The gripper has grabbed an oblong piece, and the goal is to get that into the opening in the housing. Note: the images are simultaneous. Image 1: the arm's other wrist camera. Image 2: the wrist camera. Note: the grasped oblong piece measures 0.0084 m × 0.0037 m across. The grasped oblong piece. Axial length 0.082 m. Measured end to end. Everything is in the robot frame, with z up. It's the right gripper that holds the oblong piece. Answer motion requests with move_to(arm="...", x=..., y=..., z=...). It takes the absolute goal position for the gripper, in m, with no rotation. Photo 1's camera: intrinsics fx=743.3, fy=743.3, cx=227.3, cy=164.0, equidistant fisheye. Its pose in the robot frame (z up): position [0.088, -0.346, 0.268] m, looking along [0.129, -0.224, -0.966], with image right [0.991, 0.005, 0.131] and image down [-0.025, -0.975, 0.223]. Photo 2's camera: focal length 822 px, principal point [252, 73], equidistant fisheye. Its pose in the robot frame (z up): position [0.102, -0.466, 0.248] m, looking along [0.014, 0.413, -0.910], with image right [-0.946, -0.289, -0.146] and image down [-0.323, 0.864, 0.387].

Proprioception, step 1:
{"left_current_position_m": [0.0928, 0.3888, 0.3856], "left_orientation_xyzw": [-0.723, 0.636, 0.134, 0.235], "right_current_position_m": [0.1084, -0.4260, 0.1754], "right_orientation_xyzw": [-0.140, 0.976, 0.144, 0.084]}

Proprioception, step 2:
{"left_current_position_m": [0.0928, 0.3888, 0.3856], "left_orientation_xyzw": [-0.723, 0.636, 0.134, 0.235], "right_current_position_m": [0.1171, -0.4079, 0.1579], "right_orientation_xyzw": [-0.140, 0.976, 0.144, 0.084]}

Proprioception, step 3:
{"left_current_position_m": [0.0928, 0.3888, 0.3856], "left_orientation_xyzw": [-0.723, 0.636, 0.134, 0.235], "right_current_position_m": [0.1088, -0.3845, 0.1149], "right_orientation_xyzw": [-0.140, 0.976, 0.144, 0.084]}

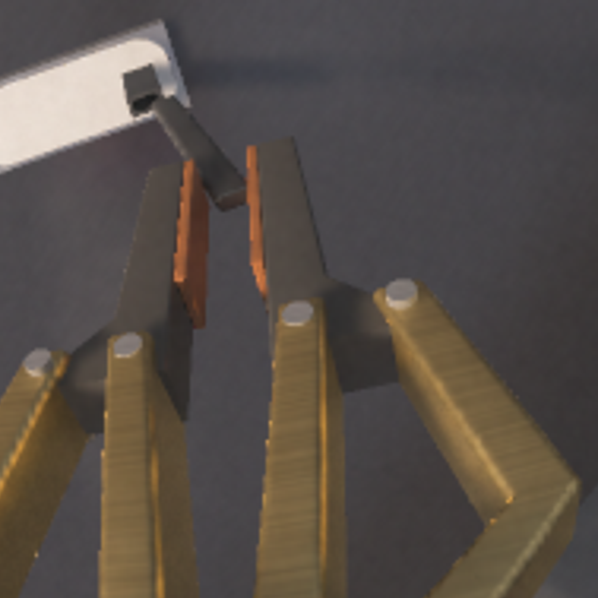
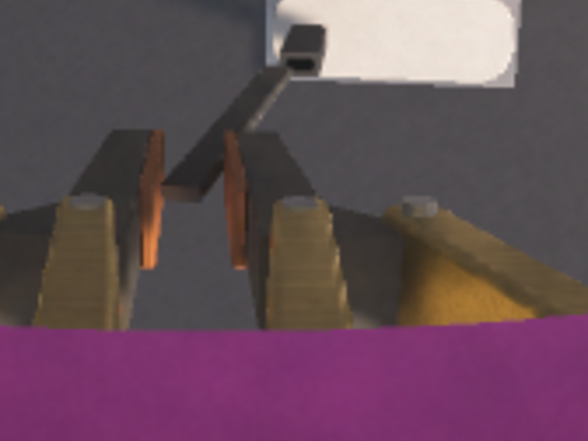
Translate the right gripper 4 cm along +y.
move_to(arm="right", x=0.1088, y=-0.3445, z=0.1149)
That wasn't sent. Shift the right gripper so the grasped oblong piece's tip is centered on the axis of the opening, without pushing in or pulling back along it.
move_to(arm="right", x=0.1040, y=-0.3861, z=0.1149)
